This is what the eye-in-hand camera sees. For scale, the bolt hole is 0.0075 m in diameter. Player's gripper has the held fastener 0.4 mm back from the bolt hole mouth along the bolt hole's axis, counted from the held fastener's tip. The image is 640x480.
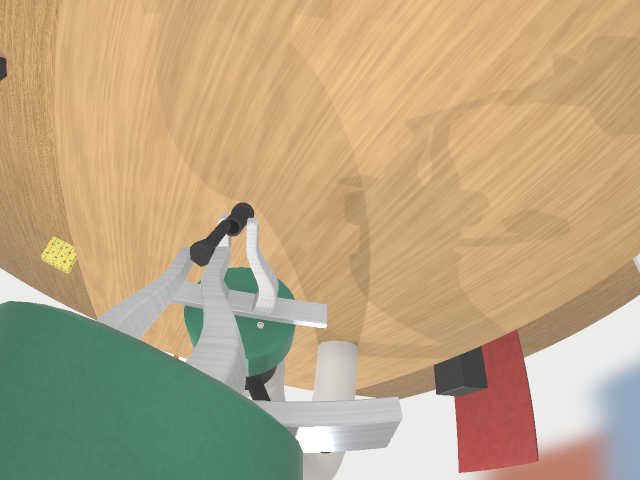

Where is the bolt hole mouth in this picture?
(232, 227)
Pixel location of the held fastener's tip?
(225, 224)
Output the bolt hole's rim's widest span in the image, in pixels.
15
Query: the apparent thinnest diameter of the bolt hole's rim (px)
14
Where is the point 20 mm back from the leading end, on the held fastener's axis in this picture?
(212, 241)
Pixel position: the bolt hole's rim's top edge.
(231, 219)
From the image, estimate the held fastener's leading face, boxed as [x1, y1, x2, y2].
[220, 219, 231, 230]
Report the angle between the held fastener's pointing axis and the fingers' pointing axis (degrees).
7.8
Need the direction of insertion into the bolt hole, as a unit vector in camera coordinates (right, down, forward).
[-0.03, -0.34, 0.94]
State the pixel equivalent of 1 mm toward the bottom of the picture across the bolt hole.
1.9
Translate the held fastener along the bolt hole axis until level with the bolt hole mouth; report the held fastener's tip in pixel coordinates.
(226, 224)
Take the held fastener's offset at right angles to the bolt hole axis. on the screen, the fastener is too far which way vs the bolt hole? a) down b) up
b
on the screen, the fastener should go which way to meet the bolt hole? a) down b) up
a
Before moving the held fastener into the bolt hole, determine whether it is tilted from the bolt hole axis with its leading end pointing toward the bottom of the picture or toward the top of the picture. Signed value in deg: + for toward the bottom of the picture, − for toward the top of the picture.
-3.4
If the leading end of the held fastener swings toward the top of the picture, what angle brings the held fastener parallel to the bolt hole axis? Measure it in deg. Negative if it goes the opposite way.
-3.4
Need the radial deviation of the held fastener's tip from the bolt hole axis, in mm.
3
